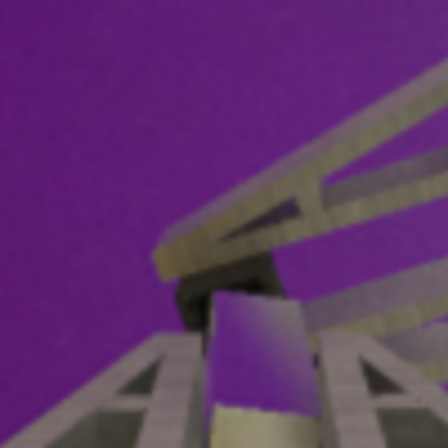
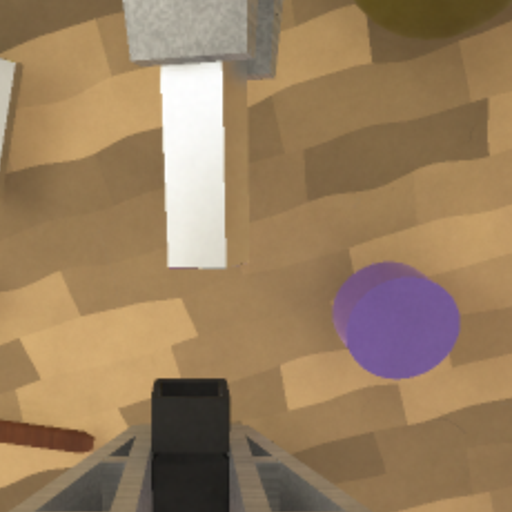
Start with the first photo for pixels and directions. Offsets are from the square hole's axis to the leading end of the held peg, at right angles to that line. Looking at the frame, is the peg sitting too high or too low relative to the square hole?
Too high
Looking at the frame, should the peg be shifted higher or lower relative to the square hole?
Lower
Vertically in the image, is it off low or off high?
High
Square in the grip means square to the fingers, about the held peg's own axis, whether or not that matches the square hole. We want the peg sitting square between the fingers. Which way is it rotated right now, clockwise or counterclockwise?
Right now it's rotated clockwise, by 8°.
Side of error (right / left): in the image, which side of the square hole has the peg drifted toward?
Right
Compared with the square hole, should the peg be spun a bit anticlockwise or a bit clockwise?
anticlockwise
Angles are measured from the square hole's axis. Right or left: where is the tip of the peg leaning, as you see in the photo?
left
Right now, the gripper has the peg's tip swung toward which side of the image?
Left
